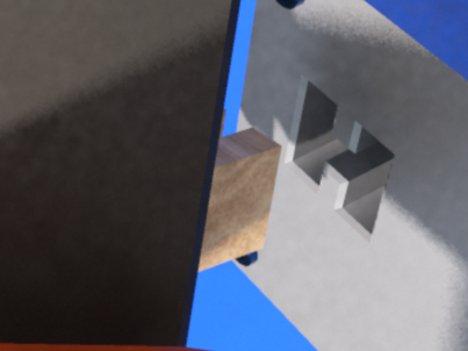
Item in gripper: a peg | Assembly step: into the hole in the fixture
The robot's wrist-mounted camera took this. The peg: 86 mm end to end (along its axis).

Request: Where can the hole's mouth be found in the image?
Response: (336, 159)
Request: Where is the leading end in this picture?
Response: (231, 169)
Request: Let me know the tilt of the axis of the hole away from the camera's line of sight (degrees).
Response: 57°
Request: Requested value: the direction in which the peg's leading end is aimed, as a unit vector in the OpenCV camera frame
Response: [0.86, -0.23, 0.45]
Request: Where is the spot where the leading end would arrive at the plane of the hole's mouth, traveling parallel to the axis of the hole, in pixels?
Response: (311, 130)
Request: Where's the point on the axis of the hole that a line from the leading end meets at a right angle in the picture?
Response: (255, 200)
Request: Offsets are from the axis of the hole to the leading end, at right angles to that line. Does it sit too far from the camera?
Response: Yes.
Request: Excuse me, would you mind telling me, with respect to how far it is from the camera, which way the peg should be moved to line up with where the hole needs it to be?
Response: Nearer the camera
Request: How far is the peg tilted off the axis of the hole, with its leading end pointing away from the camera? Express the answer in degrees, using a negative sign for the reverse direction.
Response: 10
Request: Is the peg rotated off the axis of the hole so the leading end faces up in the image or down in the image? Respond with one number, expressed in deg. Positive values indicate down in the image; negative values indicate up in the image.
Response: 6
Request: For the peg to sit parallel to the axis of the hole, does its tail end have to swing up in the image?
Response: No
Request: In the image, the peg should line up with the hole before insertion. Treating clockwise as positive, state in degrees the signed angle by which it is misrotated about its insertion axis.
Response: -11°
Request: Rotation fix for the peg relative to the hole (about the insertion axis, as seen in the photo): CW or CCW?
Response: CW
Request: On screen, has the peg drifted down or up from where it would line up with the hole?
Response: Up
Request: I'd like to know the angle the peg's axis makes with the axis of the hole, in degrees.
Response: 12°
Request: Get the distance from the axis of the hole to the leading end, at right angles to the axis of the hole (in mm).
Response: 4.9 mm
